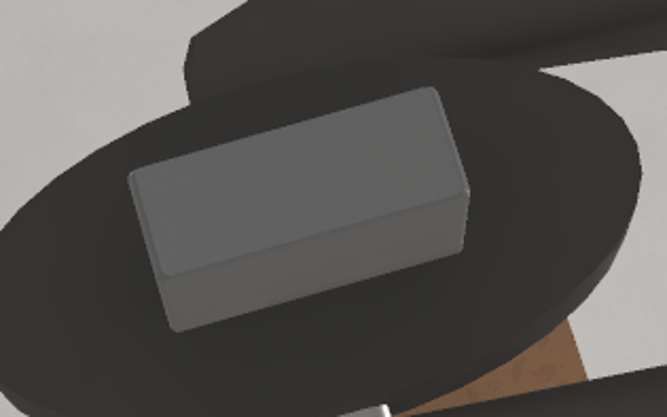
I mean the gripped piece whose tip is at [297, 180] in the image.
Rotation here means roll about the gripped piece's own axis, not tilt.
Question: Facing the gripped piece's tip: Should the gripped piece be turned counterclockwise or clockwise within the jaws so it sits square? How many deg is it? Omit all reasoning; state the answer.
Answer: clockwise, 4°
